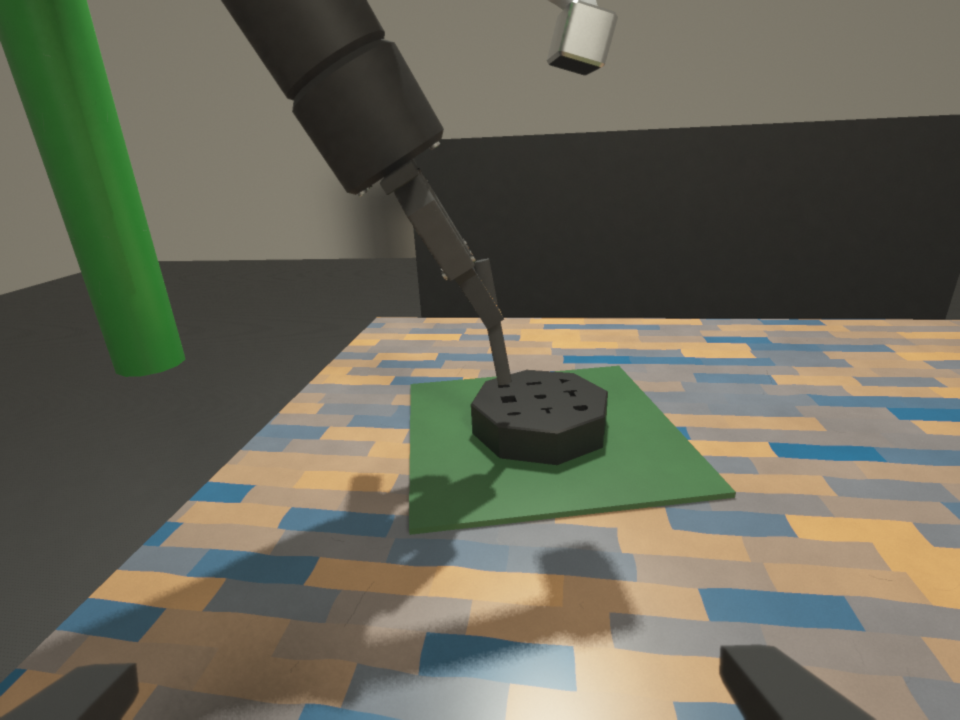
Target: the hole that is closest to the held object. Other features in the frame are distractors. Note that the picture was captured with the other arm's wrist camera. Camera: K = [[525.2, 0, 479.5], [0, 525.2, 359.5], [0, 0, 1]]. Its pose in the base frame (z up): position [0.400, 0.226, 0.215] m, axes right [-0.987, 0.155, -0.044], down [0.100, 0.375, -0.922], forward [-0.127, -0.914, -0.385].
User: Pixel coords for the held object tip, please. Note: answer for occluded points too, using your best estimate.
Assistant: (505,383)
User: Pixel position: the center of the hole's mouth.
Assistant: (514,413)
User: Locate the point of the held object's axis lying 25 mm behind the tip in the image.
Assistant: (497,346)
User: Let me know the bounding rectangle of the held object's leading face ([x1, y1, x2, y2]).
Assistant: [498, 380, 511, 385]
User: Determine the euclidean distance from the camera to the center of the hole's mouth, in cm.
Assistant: 33.6 cm
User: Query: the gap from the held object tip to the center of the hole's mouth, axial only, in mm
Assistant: 23
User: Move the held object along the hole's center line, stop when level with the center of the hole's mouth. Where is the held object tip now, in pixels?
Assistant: (505,416)
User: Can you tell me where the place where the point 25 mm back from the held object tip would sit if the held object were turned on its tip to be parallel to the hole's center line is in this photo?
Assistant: (503,345)
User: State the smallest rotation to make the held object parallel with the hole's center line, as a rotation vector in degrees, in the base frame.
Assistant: [0, -8, 0]
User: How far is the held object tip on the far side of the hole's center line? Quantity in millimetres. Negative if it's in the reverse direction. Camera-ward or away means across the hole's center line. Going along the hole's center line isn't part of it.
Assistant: -3
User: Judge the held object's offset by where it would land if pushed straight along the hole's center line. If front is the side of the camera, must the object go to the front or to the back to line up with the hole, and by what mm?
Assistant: To the back, 3 mm.
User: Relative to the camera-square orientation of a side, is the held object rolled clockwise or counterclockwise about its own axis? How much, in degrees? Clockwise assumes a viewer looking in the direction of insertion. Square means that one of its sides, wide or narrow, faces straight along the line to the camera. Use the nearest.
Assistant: Can't tell exactly from this view: probably between 2° clockwise and 30° counterclockwise. A closer look or another angle would help.
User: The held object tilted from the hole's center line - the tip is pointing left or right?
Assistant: Right
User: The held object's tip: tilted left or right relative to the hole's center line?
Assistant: Right
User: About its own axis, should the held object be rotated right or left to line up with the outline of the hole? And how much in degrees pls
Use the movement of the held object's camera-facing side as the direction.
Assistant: Unclear from this view: somewhere between 28° left and 5° right. I'd look again from closer, or from another side.
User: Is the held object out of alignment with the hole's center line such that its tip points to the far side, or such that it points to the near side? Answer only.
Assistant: Far side
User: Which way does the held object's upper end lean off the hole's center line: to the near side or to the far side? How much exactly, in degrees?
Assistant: 2° to the near side
